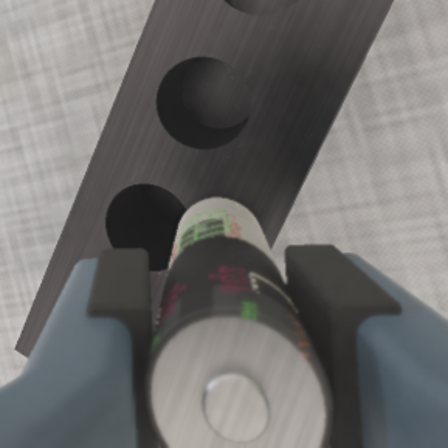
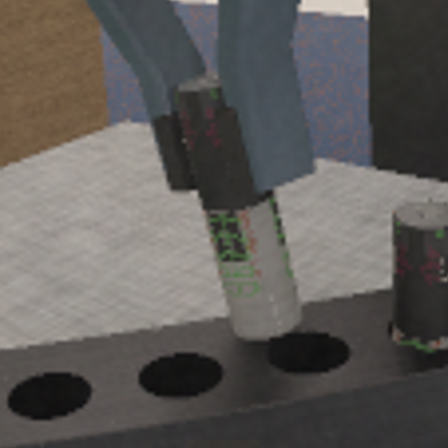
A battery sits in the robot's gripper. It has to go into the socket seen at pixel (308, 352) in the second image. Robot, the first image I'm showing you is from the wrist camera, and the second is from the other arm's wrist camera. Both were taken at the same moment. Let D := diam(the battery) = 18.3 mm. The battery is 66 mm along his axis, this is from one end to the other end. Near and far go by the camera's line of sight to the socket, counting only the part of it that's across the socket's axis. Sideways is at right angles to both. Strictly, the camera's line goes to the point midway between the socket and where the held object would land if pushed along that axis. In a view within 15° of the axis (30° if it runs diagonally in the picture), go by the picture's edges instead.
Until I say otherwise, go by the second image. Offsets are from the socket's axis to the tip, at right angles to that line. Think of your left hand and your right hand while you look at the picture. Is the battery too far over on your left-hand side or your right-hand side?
It's too far over on the left-hand side.
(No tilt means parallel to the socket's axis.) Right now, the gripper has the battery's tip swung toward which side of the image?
Right
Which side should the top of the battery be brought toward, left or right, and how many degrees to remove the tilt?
Right, 9°
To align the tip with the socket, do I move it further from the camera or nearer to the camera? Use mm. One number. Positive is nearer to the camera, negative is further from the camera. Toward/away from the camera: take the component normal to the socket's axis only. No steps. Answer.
13.3
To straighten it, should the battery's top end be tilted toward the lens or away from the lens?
Toward the lens, 2 degrees.
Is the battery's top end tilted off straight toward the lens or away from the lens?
Away from the lens, 2 degrees.
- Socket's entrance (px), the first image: (147, 227)
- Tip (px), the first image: (219, 239)
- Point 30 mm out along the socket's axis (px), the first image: (107, 280)
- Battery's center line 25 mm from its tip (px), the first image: (222, 275)
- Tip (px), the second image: (268, 322)
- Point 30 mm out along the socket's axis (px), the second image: (303, 242)
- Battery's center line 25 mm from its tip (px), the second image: (246, 235)
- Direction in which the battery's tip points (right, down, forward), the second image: [0.19, 0.94, 0.28]
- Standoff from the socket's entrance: 1.5 mm
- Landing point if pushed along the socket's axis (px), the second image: (268, 328)
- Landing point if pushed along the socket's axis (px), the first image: (220, 237)
